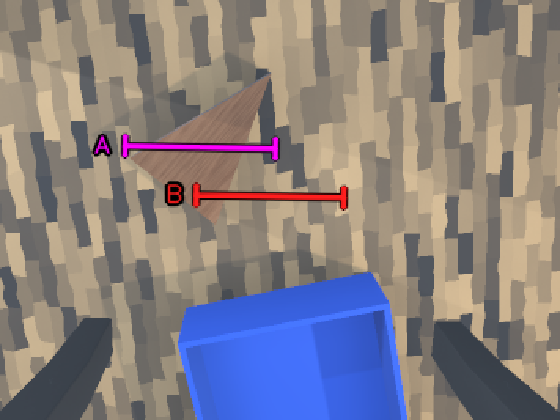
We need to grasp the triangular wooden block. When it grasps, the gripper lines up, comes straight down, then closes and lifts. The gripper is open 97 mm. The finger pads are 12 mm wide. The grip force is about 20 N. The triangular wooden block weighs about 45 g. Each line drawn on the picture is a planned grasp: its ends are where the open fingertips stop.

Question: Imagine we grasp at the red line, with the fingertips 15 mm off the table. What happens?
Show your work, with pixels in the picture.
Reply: Open fingertips: (196, 195) and (343, 197)
Way in: a finger hits the triangular wooden block at (194, 206).
Answer: A finger hits the triangular wooden block on the way in.
